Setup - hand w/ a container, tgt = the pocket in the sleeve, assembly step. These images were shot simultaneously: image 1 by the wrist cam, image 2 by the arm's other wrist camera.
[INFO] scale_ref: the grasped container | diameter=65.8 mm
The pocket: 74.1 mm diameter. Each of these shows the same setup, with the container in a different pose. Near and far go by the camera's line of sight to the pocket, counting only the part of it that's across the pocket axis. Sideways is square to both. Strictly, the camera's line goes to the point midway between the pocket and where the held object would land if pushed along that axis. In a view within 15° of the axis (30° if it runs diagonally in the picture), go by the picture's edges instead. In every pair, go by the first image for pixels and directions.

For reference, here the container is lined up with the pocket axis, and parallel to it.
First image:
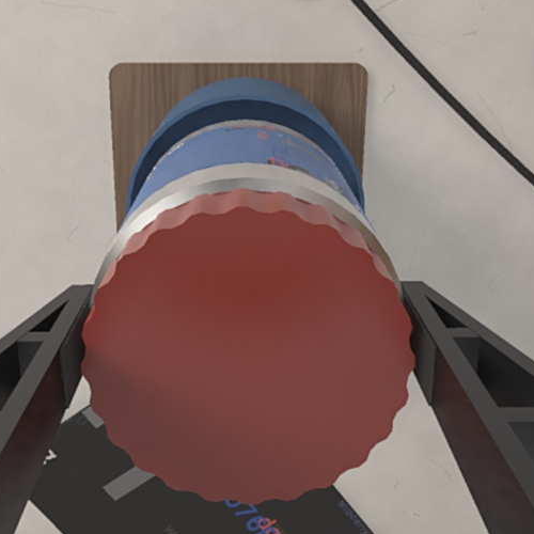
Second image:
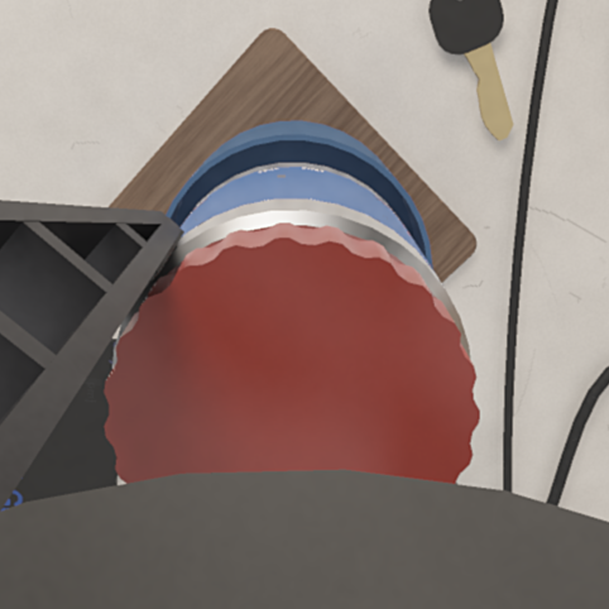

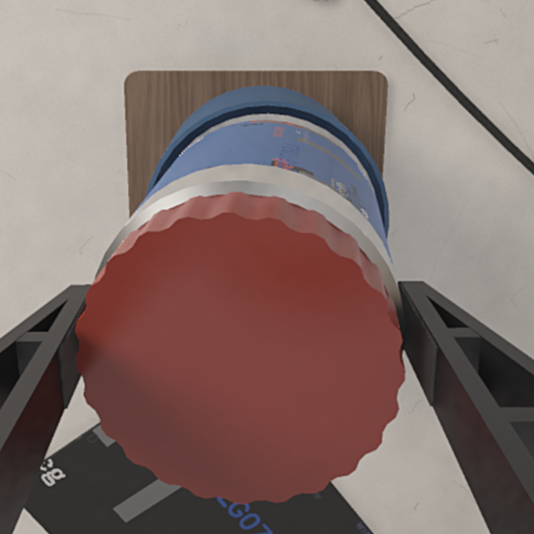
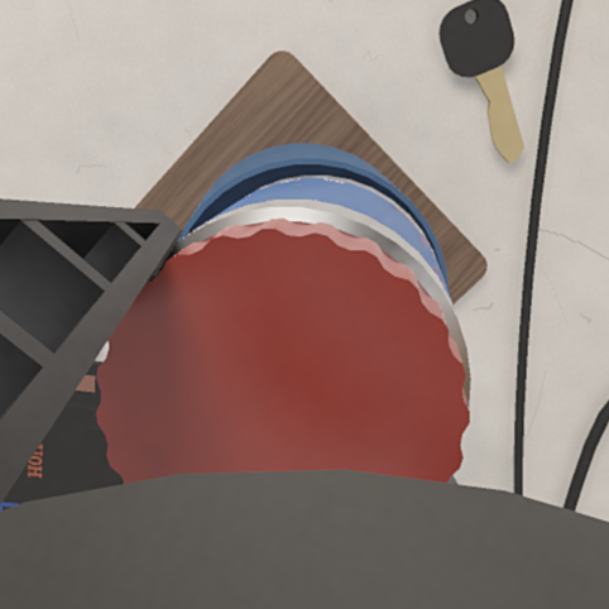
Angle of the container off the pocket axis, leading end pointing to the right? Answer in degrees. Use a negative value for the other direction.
6.8
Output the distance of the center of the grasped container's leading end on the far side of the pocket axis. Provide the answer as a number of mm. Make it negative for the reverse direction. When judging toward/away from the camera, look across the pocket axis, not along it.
-2.9
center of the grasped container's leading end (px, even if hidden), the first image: (267, 219)
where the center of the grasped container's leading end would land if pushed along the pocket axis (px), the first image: (267, 215)
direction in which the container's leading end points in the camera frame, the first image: [0.13, -0.31, 0.94]

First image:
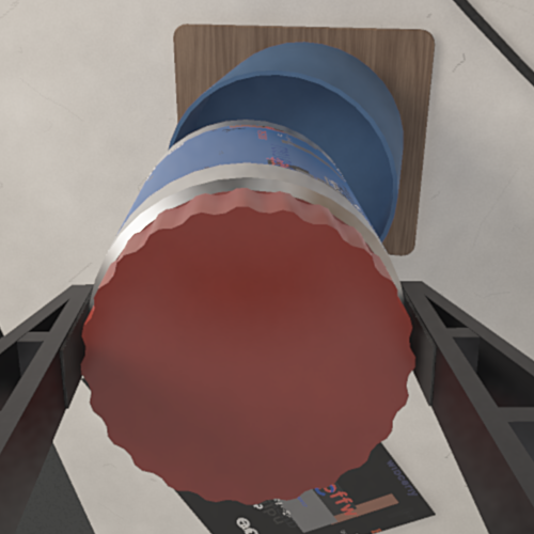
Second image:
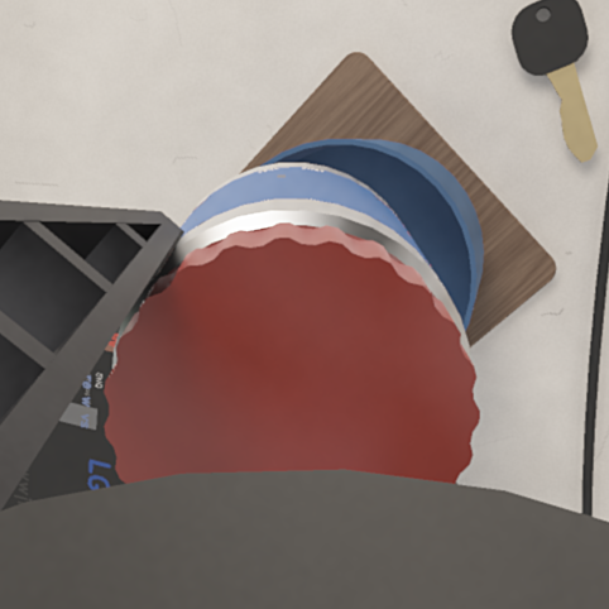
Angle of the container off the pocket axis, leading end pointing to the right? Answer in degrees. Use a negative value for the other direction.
-9.7
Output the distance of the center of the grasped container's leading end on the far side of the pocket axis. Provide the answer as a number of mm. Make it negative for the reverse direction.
7.5
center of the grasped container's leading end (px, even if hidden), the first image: (245, 225)
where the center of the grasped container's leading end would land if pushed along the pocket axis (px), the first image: (259, 201)
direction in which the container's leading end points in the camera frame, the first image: [0.02, -0.28, 0.96]

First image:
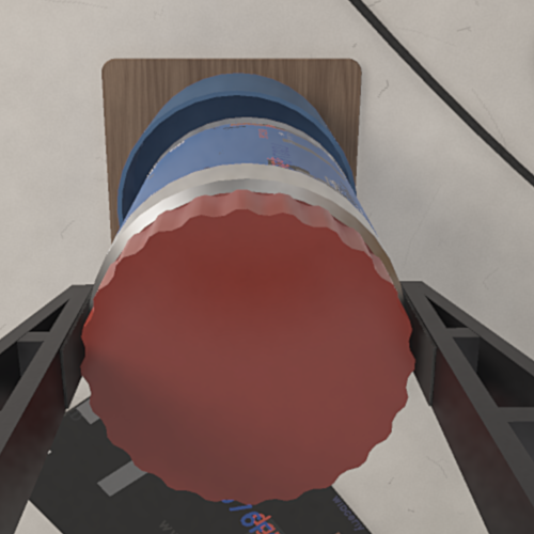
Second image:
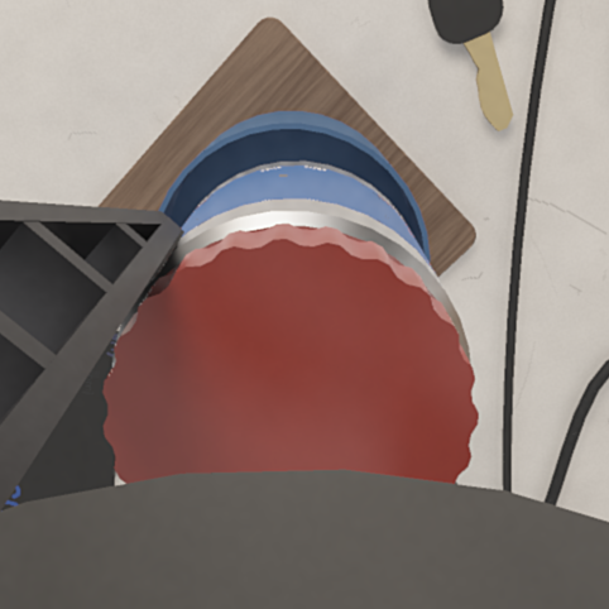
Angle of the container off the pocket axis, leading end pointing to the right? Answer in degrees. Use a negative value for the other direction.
0.1
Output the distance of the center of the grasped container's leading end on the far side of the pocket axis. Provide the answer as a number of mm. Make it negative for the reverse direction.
0.4
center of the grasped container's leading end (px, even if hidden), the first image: (246, 222)
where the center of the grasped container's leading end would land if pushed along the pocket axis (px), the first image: (246, 212)
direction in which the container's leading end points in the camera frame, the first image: [0.02, -0.29, 0.96]

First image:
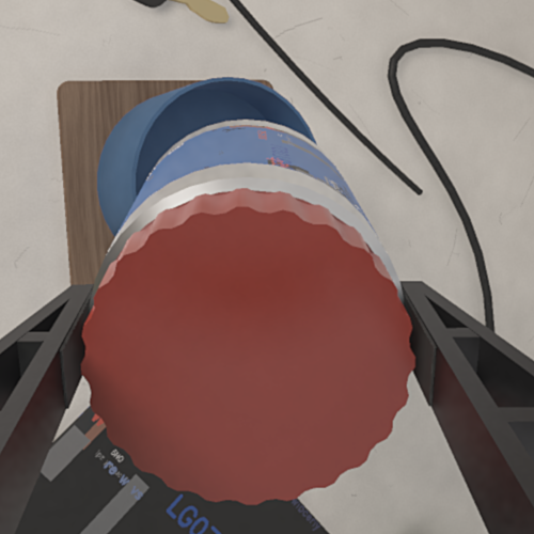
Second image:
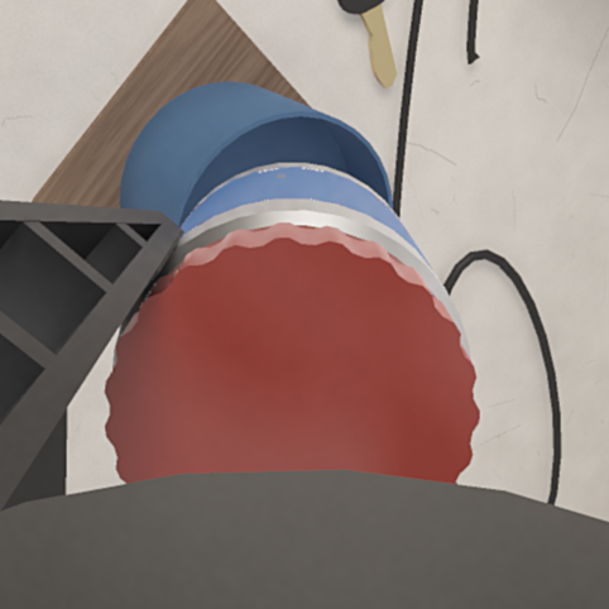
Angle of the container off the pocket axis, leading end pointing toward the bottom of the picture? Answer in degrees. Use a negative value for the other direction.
-16.7
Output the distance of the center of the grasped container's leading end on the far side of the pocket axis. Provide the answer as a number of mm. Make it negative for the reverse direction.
-12.3
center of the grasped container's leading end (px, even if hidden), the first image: (245, 225)
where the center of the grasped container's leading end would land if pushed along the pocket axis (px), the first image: (199, 218)
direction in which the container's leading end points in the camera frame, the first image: [0.02, -0.28, 0.96]

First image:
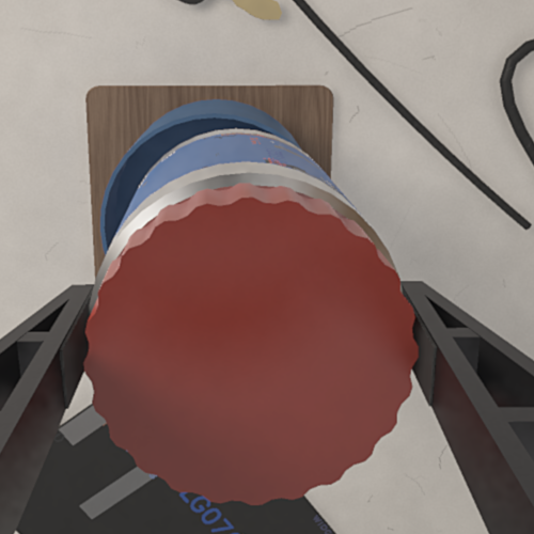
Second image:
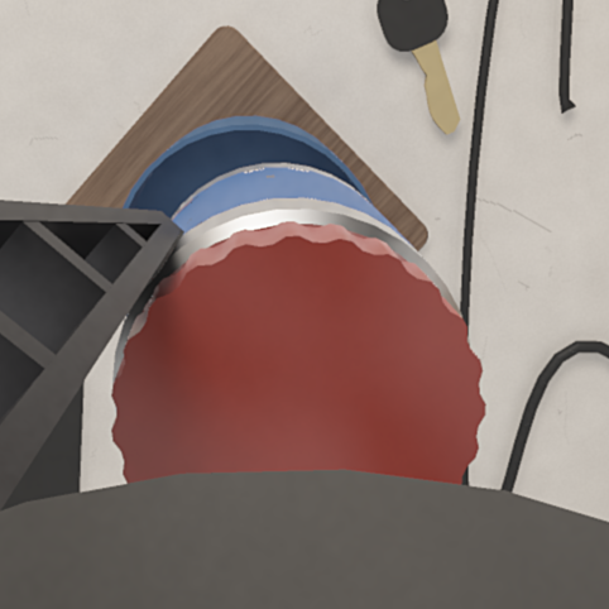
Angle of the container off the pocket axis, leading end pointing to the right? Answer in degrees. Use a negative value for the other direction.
-1.4
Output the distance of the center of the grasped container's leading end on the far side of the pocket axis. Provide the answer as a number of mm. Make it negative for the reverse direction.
-3.3
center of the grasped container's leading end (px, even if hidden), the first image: (235, 234)
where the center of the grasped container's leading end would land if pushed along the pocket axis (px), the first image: (234, 218)
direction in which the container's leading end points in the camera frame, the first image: [-0.03, -0.23, 0.97]
